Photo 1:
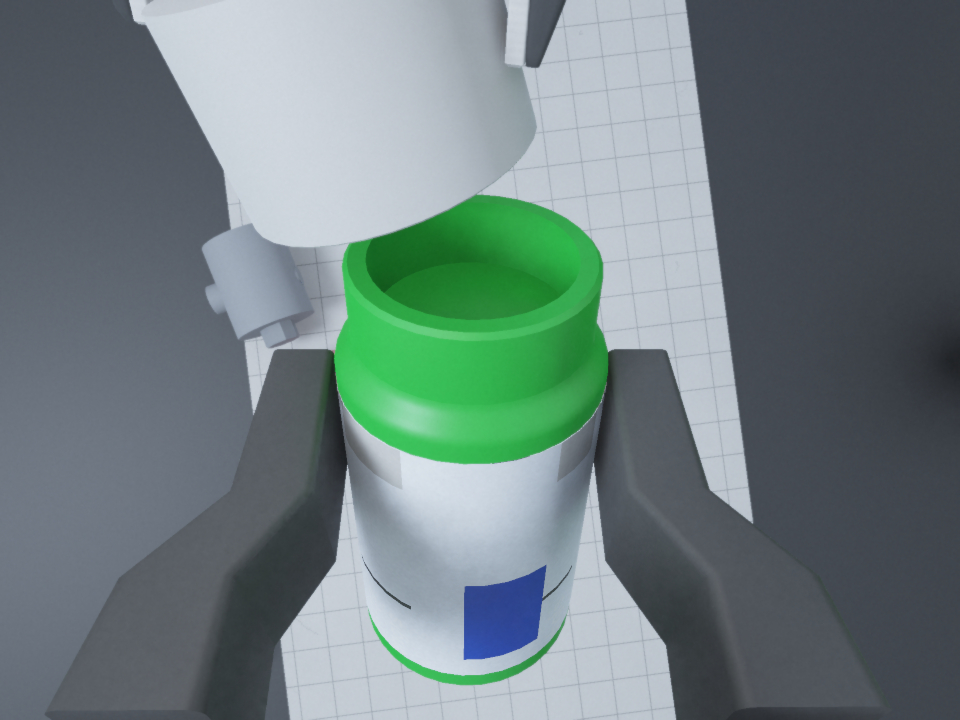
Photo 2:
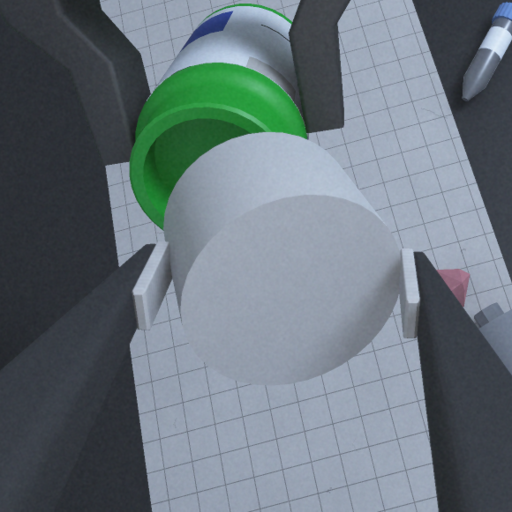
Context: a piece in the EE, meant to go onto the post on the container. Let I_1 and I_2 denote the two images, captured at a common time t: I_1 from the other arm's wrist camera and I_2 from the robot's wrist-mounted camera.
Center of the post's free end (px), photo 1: x=473, y=254
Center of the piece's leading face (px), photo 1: x=393, y=166
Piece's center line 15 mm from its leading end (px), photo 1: x=350, y=57
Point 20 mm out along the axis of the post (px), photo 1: x=475, y=114
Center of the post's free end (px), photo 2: x=210, y=180
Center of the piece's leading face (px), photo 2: x=261, y=220
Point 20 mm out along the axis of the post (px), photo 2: x=194, y=227
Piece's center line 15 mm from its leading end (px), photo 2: x=279, y=258
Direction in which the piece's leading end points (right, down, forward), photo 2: [-0.31, -0.45, 0.84]
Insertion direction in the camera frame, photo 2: [-0.01, -0.48, 0.88]
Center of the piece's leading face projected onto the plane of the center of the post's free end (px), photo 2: x=265, y=197
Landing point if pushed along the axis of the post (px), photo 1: x=396, y=230
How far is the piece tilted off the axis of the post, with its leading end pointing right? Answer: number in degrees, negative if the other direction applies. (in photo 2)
-17
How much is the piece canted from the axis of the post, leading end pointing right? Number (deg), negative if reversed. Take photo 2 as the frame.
-17
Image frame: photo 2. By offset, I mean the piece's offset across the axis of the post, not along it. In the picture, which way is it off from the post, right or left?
right
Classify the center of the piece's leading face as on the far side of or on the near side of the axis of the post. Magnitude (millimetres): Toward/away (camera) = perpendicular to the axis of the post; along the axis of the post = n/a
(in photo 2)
Far side, 0.7 mm
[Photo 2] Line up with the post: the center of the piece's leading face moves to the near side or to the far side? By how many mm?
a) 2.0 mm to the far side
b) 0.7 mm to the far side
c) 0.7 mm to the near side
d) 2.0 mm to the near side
c
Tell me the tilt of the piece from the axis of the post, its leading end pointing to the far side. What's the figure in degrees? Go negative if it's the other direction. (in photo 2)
5
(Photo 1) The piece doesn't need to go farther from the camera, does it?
No, it doesn't.
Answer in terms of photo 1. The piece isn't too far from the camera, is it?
Yes, it is.
